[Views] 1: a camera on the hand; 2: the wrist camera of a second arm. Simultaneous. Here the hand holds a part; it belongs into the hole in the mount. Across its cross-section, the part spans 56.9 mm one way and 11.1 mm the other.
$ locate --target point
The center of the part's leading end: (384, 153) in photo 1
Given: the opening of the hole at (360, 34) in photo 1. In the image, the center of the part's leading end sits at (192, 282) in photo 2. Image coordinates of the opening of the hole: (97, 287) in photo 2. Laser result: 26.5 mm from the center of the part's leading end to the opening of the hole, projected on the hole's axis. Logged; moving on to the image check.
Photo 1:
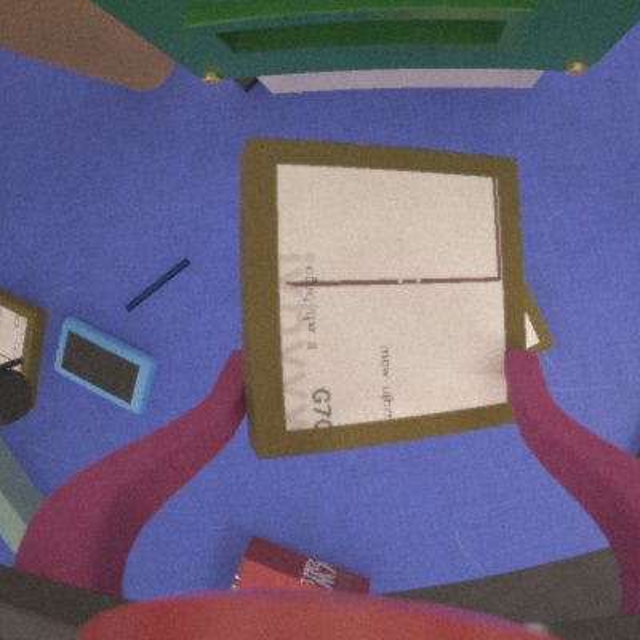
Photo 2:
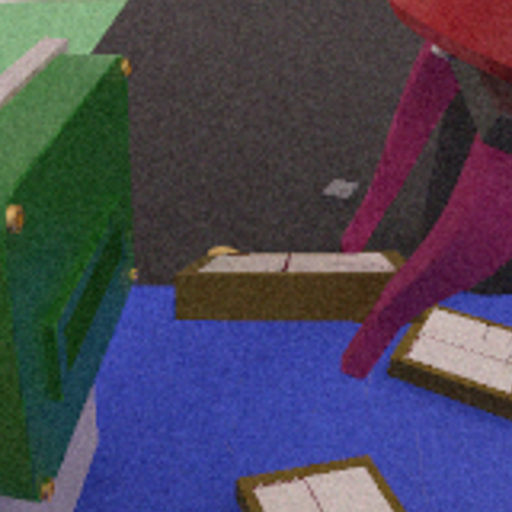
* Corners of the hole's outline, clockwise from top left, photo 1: (214, 33), (507, 20), (497, 44), (235, 54)
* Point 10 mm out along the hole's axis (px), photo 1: (360, 77)
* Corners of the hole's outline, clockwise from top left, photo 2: (120, 215), (122, 254), (68, 375), (64, 329)
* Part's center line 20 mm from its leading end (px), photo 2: (264, 282)
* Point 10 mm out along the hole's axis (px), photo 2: (131, 290)
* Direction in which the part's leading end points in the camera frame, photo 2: [-0.96, 0.02, 0.28]
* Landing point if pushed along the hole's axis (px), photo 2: (101, 273)
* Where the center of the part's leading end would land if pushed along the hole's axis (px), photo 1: (383, 30)
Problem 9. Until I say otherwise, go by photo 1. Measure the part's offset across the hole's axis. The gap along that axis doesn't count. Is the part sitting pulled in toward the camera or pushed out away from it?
Pulled in toward the camera, 1.8 mm.
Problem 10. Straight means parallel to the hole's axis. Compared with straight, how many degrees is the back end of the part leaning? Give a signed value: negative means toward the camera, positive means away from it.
-6°
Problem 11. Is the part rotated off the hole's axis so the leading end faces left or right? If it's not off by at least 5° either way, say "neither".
neither
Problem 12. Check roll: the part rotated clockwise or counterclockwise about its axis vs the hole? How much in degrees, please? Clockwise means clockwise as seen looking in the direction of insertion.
26° clockwise
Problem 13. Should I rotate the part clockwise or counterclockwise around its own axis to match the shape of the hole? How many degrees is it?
26° counterclockwise
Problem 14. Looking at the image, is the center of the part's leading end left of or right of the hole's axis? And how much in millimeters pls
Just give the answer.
4.9 mm right
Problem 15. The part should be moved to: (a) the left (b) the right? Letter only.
a
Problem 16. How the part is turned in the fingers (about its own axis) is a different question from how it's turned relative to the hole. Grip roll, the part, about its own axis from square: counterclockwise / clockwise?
Clockwise
